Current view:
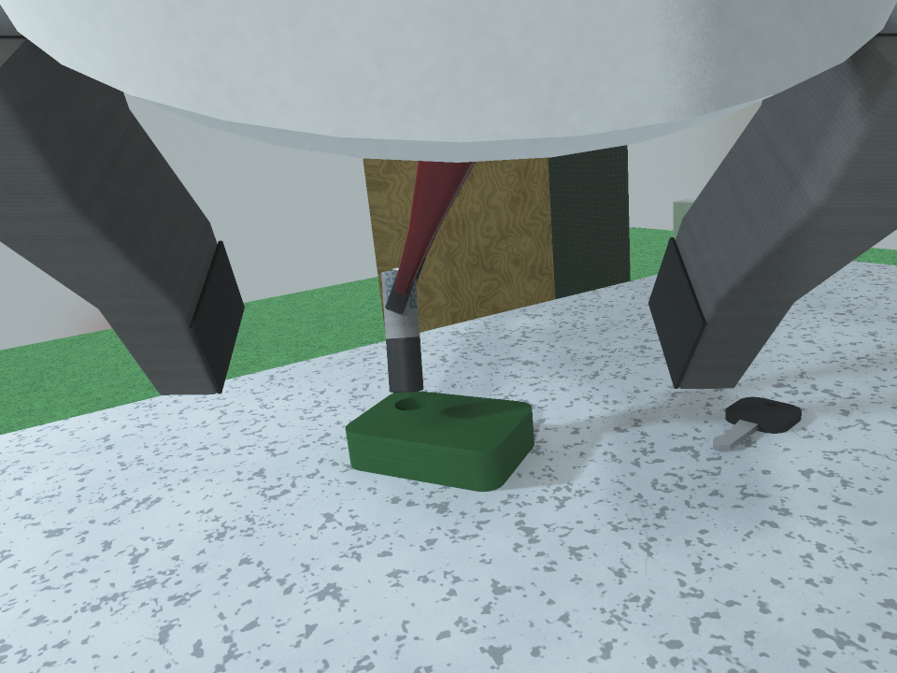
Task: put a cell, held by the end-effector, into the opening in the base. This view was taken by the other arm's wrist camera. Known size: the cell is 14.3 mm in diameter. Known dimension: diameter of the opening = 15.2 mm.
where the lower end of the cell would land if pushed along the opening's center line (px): (410, 419)
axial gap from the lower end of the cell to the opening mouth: 0.0126 m
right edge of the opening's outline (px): (428, 401)
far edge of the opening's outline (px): (410, 397)

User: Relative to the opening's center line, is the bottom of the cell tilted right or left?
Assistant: left

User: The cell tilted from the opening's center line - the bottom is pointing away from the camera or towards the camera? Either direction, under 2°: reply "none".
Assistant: towards

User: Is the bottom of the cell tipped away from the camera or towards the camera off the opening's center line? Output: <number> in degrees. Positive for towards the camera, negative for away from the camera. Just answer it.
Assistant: 16.5
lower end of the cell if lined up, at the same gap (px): (408, 377)

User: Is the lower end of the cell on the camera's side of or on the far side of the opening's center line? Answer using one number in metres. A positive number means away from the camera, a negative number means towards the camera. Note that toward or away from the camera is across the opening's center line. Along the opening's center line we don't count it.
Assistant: -0.0169

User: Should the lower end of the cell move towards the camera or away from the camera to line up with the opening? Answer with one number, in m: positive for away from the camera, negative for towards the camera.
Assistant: 0.0169
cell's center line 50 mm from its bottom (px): (398, 271)
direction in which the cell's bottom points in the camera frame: [0.07, 1.00, -0.02]

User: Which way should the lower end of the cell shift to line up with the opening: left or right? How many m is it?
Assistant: right, 0.0014 m
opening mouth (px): (411, 403)
